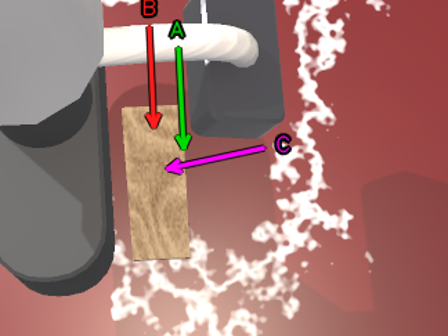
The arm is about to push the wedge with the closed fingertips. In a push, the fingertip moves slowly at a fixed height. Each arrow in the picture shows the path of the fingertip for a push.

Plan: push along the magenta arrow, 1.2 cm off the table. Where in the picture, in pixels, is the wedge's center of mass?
(156, 169)

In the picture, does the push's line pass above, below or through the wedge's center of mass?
Through it

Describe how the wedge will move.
It slides along with almost no turn.
